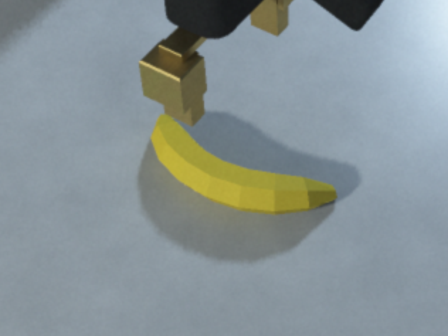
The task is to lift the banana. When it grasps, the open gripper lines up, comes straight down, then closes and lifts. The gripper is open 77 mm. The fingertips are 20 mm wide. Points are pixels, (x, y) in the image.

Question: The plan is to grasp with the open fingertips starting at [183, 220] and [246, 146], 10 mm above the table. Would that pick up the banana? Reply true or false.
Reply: true
